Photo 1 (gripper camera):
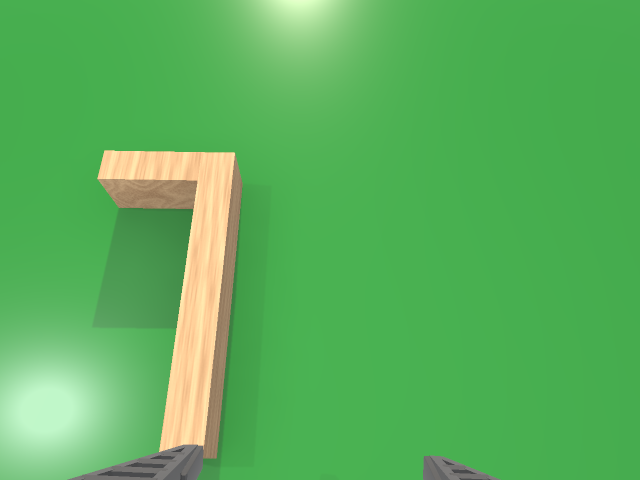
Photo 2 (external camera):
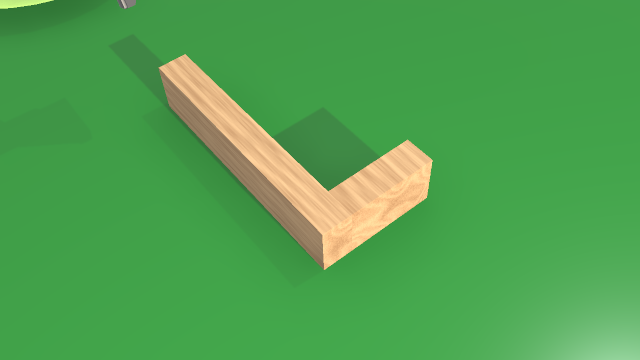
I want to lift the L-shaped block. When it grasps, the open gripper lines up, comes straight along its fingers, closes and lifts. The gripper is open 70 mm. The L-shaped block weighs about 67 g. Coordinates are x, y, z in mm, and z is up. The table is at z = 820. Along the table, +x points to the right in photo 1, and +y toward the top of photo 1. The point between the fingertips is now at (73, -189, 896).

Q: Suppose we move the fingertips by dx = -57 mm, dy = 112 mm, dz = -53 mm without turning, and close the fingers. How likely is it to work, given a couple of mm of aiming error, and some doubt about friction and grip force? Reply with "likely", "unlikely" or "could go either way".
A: likely

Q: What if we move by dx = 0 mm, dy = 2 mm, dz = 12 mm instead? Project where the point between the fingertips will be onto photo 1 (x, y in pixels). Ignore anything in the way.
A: (313, 452)
